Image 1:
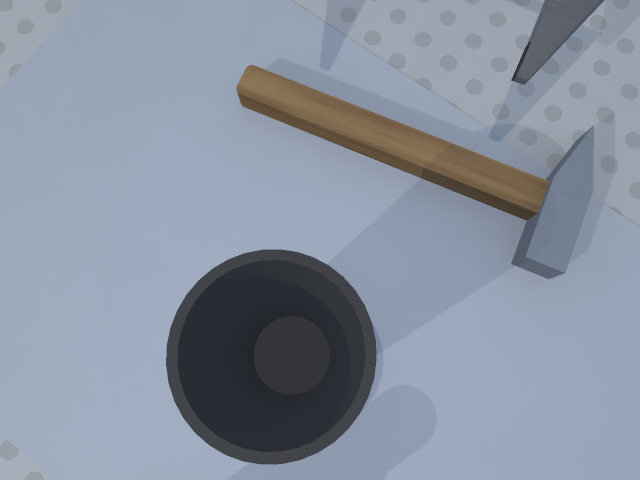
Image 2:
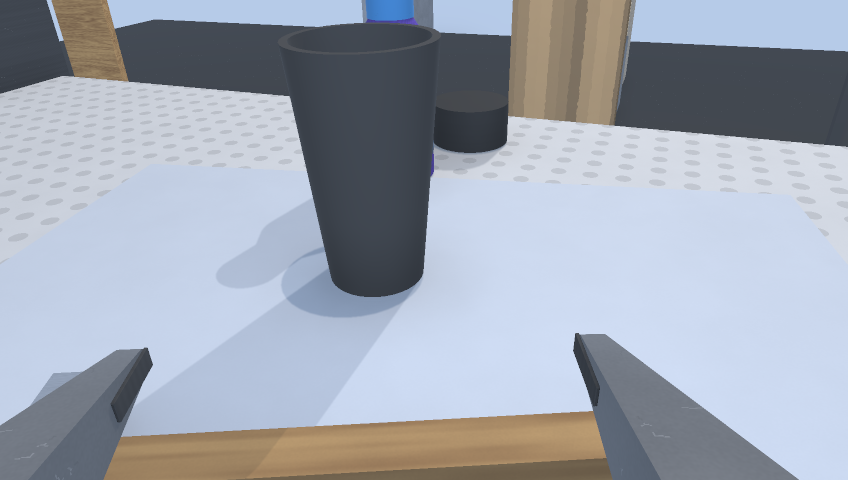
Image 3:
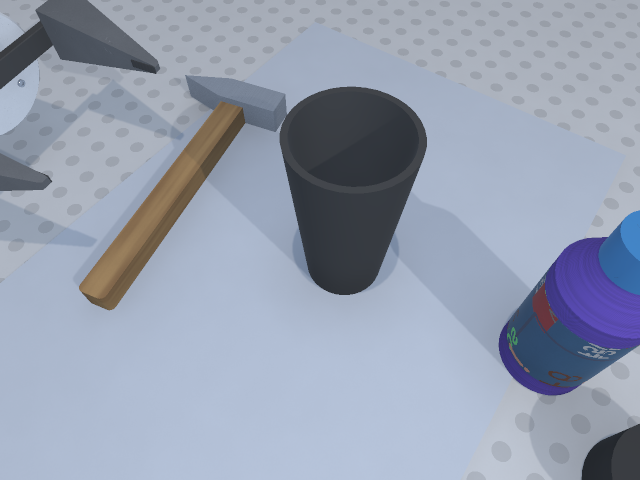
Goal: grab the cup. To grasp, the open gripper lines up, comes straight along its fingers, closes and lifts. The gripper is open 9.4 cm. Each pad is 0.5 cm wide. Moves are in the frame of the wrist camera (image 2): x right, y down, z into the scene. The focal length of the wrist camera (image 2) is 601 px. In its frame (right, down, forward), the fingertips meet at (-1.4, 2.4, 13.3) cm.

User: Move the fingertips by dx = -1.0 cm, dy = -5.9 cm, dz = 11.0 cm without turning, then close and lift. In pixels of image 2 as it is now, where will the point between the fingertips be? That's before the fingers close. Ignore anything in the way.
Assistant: (366, 154)

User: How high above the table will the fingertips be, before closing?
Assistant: 6.8 cm

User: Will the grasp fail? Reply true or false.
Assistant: true

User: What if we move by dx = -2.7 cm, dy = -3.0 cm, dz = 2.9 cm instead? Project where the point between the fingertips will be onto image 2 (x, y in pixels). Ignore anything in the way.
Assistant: (272, 220)

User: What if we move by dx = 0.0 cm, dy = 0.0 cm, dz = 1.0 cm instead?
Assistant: (367, 340)

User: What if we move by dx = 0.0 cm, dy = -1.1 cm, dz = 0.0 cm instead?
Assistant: (362, 300)

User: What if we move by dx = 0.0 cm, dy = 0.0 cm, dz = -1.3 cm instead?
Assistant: (355, 360)

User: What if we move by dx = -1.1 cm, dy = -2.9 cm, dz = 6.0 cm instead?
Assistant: (346, 224)

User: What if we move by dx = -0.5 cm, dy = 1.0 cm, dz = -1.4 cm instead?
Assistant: (330, 409)

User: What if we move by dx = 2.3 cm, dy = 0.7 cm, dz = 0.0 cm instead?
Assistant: (465, 382)

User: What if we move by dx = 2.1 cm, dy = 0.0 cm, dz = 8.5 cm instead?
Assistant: (443, 306)
